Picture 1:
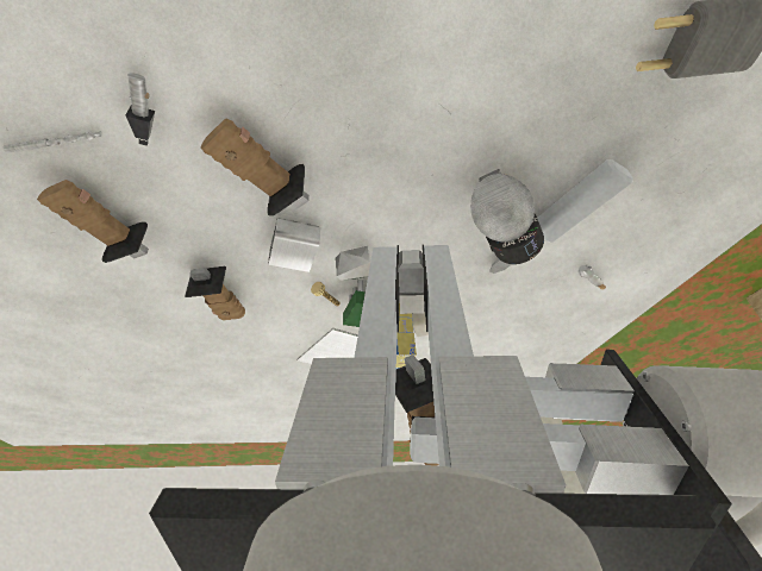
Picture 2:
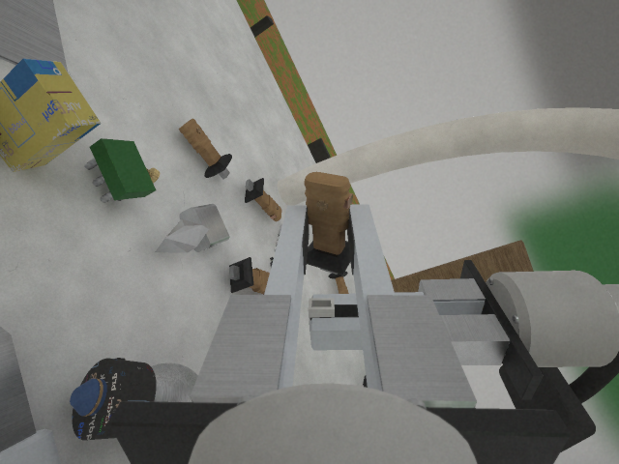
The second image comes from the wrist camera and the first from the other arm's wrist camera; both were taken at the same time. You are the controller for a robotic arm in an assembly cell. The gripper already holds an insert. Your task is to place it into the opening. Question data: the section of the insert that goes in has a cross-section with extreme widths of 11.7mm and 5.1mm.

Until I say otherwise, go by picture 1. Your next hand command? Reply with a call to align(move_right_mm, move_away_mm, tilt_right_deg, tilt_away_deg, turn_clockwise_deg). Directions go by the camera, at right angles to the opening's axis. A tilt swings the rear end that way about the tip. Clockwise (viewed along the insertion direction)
align(-0.2, 6.3, -6, -1, -24)
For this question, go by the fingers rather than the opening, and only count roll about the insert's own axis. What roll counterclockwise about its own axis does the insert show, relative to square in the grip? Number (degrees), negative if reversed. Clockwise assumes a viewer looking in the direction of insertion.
-24
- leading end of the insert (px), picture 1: (413, 362)
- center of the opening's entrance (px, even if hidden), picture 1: (411, 303)
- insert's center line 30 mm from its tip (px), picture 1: (420, 407)
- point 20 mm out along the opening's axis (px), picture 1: (412, 338)
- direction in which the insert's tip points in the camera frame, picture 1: [-0.16, -0.87, -0.47]
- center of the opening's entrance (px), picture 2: (321, 303)
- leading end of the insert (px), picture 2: (330, 269)
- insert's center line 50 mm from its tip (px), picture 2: (327, 201)
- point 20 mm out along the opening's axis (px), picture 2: (320, 280)
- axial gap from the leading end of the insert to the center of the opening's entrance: 29.3 mm
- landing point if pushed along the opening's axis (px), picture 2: (330, 303)
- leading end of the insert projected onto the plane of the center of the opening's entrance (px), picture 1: (412, 310)
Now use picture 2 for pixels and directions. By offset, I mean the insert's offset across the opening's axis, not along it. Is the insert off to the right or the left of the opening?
It's off to the right.
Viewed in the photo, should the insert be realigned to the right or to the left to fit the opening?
Left
